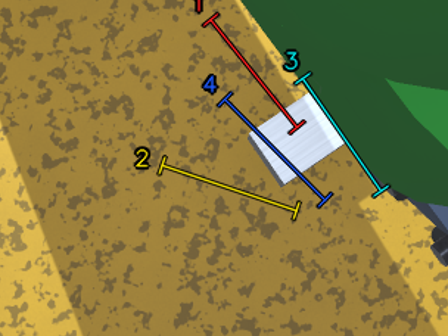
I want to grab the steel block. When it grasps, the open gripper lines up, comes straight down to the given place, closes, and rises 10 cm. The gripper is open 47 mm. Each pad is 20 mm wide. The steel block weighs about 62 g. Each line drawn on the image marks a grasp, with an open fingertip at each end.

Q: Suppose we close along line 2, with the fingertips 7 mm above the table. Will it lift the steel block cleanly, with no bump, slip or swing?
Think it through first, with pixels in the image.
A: Open fingertips: [162, 165] and [296, 210]
Way in: clear.
The fingers overlap it by 7 mm from their tips.
They only catch its edge, so the first finger pushes it aside.
Answer: No
